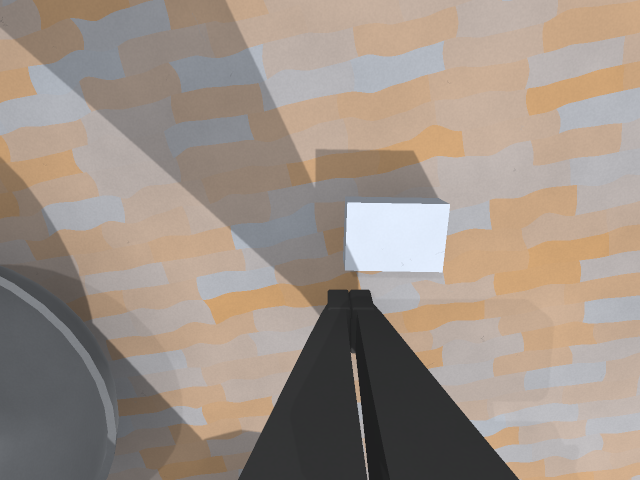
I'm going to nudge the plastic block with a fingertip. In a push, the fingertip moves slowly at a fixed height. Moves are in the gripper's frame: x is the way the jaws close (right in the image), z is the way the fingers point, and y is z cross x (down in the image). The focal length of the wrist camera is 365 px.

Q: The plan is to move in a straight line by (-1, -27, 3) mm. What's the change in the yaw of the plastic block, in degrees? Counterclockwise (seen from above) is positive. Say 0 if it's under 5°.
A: -33

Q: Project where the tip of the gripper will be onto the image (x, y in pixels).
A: (347, 248)

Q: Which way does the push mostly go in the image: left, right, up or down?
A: up

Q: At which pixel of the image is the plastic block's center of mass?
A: (392, 233)

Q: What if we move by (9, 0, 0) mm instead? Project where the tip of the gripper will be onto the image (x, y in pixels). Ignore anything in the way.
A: (369, 311)
